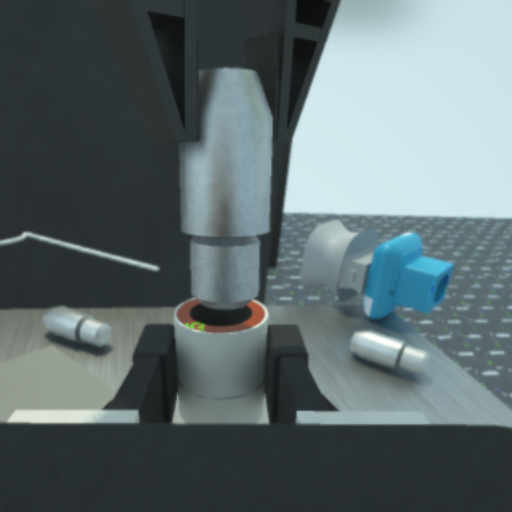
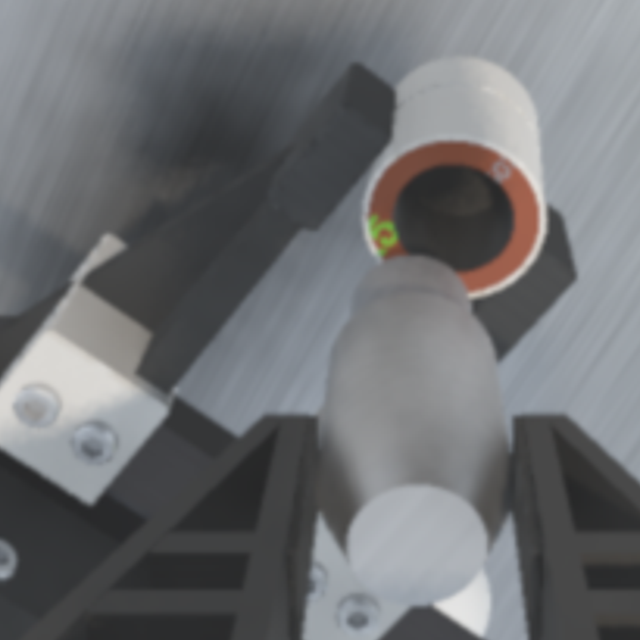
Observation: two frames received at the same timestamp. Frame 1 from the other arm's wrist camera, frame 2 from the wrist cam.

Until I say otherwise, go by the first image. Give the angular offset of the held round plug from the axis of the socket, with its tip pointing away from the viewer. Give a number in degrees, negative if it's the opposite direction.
-7

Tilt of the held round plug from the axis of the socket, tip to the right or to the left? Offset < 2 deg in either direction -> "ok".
ok

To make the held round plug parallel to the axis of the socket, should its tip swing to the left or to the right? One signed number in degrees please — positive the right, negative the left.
0

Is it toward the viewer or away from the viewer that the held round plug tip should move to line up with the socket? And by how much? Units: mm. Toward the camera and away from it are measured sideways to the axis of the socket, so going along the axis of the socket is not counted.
8.3 mm away

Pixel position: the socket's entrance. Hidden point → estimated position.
(220, 312)

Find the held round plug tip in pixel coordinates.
(224, 302)

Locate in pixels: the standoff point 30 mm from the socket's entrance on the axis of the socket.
(220, 168)

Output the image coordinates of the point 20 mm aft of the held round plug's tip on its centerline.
(225, 196)

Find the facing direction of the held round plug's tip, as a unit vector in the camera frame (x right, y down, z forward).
[0.00, 0.95, 0.32]

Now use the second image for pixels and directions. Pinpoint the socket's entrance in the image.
(453, 219)

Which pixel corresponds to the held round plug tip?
(410, 302)

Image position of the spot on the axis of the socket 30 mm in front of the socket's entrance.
(442, 382)

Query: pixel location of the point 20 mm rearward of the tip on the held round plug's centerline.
(413, 402)

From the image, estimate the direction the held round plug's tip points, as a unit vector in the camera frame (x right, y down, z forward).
[-0.02, -0.25, 0.97]

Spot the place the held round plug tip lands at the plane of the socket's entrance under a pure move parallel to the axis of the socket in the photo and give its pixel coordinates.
(414, 274)

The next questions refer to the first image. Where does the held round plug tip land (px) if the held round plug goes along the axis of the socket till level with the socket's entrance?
(224, 330)
